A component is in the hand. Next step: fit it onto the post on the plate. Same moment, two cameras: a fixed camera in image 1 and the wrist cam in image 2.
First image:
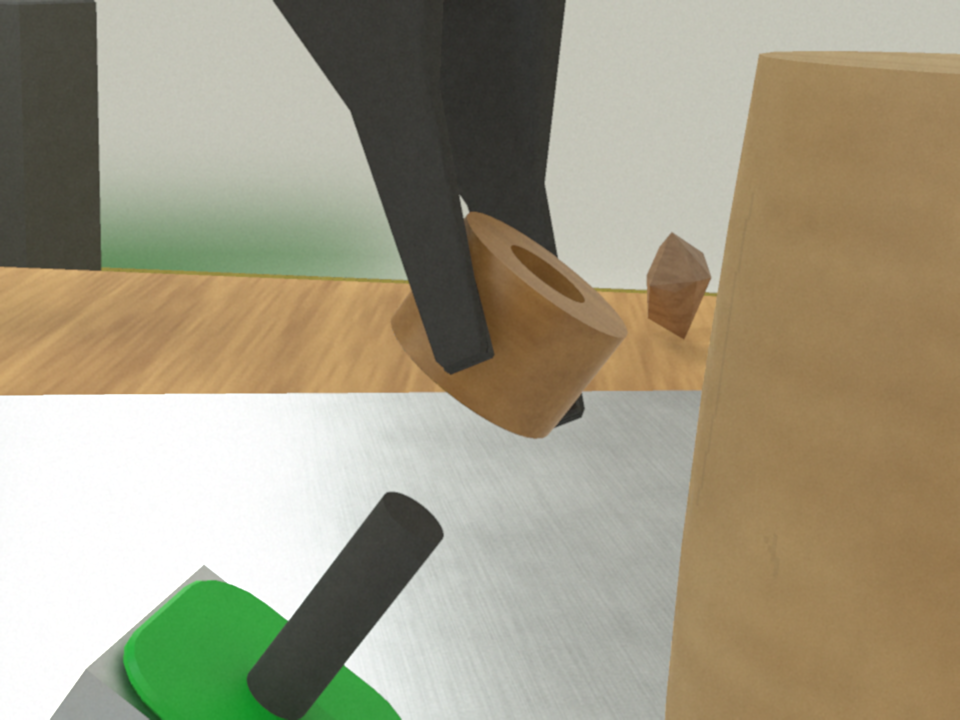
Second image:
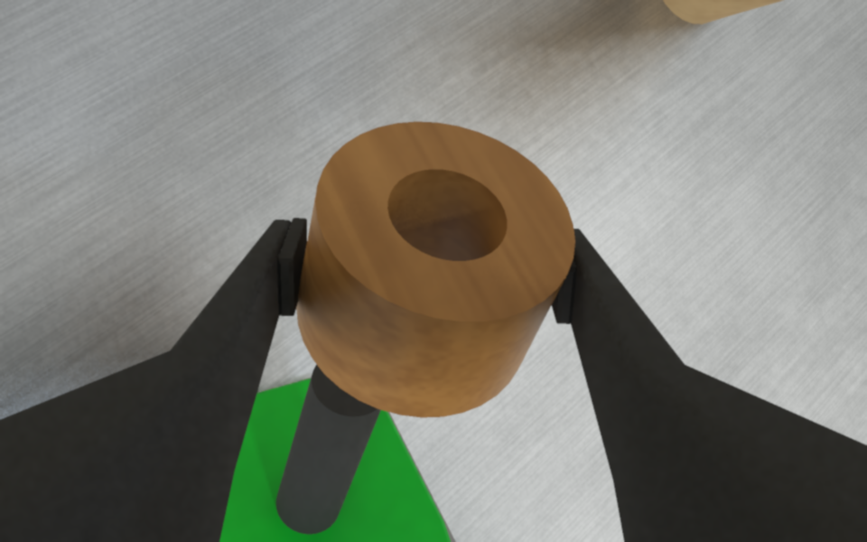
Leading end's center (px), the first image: (469, 375)
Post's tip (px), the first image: (413, 516)
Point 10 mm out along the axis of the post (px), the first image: (450, 468)
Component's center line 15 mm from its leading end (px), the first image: (530, 297)
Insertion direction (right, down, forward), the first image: [-0.58, 0.76, 0.30]
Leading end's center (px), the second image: (413, 316)
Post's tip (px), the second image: (350, 382)
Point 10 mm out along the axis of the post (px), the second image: (363, 343)
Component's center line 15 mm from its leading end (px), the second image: (439, 239)
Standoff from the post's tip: 23.8 mm
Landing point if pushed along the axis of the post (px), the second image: (373, 415)
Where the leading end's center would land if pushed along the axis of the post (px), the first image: (380, 493)

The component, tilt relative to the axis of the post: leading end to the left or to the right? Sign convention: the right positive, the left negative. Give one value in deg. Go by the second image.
1.9

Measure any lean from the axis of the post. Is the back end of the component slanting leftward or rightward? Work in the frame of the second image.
It slants leftward.

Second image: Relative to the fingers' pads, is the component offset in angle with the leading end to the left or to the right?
Left

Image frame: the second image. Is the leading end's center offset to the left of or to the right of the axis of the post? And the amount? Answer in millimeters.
Right, 4.9 mm

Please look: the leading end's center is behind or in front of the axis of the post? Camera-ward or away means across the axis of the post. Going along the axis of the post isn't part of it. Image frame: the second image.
In front

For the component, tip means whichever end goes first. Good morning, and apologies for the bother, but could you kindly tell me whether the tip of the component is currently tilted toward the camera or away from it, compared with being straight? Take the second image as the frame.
Away

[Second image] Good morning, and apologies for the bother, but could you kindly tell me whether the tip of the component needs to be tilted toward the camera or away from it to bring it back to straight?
Toward

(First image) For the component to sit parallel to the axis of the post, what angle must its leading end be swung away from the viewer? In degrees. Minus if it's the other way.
2.5

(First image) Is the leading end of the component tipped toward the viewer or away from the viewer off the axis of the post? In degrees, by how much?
Toward, 2.5°

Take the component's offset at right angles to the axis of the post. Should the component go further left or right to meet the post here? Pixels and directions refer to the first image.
right

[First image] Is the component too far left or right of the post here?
left
